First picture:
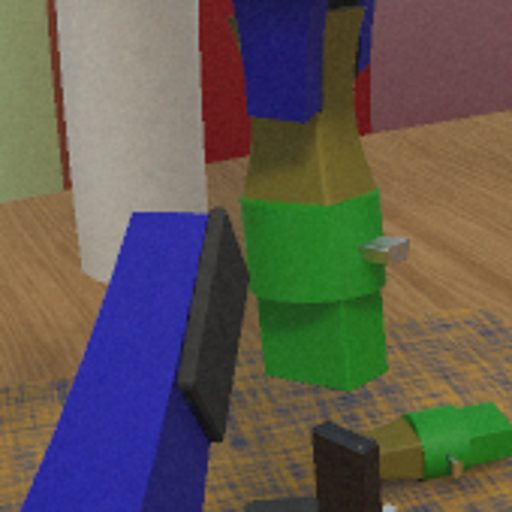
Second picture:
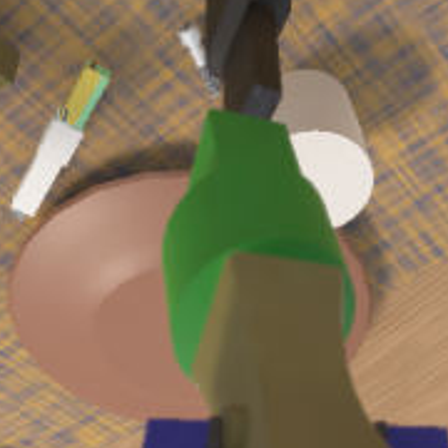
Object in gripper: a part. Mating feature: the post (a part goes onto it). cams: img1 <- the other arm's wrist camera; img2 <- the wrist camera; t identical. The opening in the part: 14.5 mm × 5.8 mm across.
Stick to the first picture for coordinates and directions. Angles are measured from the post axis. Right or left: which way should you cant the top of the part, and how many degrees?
Right, 2 degrees
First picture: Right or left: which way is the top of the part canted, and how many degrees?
Left, 2 degrees
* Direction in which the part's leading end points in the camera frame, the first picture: [0.04, 0.97, 0.23]
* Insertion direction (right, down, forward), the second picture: [-0.06, -0.80, 0.60]
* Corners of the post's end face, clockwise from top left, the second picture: (256, 91), (280, 100), (249, 163), (226, 155)
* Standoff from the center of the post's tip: 1.44 cm
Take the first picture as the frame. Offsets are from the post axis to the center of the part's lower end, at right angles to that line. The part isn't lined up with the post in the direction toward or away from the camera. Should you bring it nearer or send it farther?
Farther
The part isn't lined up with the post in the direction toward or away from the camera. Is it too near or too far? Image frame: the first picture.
Too near
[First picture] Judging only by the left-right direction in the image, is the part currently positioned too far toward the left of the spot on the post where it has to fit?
Yes
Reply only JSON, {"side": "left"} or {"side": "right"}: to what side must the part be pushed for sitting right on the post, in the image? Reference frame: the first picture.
{"side": "right"}
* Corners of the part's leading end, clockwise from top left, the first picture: (263, 375), (304, 356), (390, 371), (350, 393)
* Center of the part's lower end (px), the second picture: (230, 177)
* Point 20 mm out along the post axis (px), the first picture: (338, 338)
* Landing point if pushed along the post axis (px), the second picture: (228, 121)
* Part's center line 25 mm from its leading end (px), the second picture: (254, 281)
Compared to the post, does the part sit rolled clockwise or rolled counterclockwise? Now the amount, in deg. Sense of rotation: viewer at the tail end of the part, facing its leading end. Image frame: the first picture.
6° counterclockwise
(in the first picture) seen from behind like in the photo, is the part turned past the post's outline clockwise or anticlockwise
anticlockwise
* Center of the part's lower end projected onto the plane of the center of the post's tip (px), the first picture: (330, 440)
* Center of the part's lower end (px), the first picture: (326, 373)
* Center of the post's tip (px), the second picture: (252, 128)
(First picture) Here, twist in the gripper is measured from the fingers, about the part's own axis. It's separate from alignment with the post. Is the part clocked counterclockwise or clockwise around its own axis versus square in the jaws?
Clockwise
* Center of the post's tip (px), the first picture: (344, 432)
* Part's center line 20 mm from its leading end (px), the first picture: (315, 269)
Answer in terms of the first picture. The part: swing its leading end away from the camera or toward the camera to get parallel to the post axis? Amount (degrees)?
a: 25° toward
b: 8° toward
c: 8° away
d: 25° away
c
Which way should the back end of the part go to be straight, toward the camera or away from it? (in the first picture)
Toward the camera, by 8°.
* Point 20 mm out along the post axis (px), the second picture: (256, 208)
